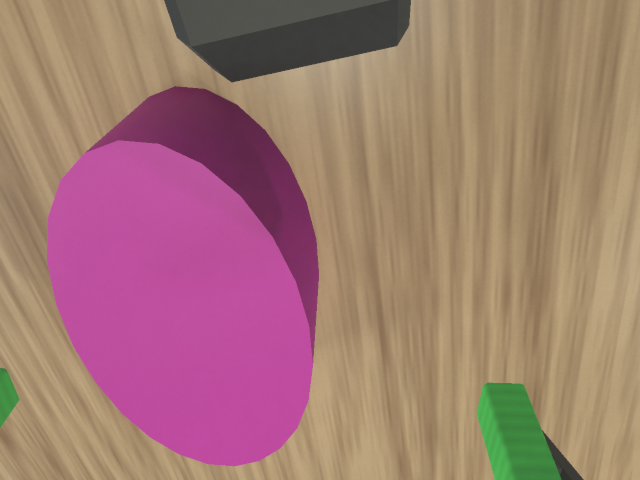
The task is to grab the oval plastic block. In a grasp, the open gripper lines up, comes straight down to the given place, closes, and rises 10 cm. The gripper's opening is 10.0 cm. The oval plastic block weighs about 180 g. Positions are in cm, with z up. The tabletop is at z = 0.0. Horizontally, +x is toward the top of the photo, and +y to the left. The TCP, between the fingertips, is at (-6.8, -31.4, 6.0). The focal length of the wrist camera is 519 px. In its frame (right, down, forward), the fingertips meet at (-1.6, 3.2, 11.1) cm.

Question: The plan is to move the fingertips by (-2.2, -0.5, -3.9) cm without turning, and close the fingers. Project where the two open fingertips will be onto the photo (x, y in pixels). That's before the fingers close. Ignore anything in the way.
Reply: (124, 339) and (455, 348)

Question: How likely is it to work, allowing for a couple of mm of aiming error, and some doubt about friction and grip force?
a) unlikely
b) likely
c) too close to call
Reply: c

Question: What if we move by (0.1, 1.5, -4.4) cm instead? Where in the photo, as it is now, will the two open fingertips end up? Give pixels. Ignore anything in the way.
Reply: (46, 265) and (391, 273)

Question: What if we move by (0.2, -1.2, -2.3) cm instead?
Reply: (106, 311) and (507, 322)

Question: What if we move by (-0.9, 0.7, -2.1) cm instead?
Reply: (43, 346) and (428, 356)
